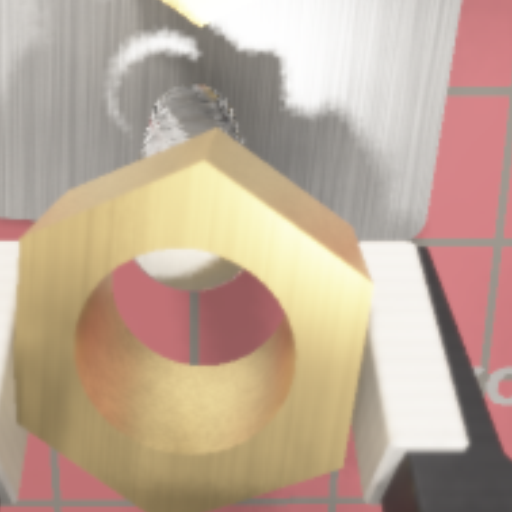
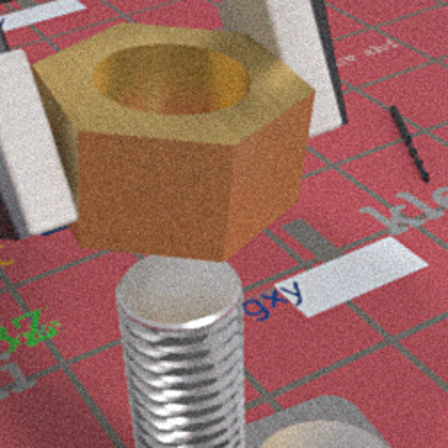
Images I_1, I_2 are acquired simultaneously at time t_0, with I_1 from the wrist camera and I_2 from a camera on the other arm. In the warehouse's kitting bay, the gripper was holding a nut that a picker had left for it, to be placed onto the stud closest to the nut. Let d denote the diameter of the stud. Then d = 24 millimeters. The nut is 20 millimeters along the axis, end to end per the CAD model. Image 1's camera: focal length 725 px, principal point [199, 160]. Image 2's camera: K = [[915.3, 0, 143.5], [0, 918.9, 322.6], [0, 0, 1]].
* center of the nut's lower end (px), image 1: [200, 284]
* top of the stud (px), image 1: [192, 229]
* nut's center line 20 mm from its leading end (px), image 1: [183, 353]
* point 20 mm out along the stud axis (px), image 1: [193, 280]
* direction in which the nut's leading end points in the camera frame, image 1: [0.09, -0.22, 0.97]
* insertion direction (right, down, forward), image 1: [-0.01, -0.26, 0.97]
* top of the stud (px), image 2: [178, 284]
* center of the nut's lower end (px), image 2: [166, 190]
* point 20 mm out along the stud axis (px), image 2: [172, 193]
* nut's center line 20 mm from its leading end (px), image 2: [171, 79]
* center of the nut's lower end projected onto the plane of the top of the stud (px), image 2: [173, 286]
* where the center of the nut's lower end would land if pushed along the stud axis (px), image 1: [198, 231]
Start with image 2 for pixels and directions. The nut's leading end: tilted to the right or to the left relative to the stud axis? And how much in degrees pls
left, 6°
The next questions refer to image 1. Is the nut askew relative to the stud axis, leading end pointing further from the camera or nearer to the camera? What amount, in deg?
further, 2°
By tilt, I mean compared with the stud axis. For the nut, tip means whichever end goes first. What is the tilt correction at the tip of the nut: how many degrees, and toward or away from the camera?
2° toward the camera
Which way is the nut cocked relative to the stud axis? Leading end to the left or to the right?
right
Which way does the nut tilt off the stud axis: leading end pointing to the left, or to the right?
right
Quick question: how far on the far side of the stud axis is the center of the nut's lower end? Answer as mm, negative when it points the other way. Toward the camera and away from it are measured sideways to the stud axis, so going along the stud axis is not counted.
0.2
